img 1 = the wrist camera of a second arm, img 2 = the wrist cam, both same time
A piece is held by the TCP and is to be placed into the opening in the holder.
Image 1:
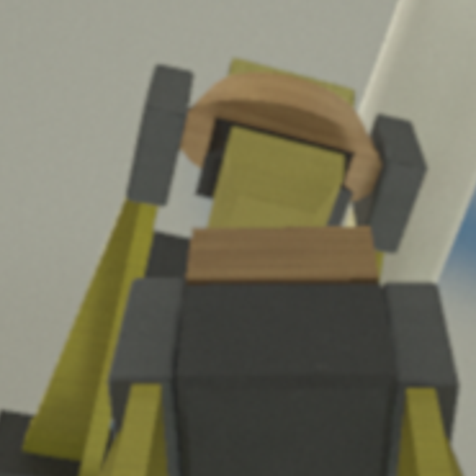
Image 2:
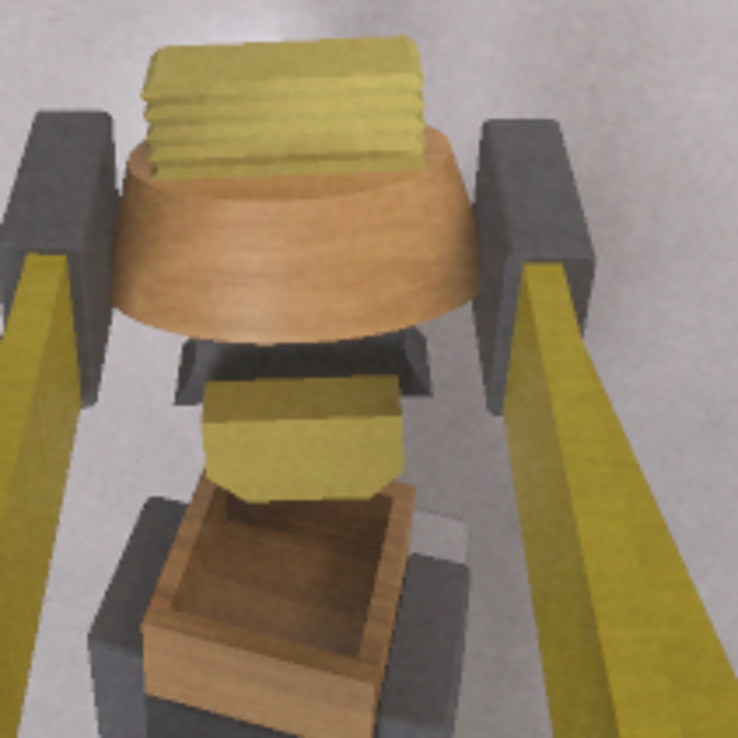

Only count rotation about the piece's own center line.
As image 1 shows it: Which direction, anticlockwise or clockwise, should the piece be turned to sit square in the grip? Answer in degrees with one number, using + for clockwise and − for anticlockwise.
0.1
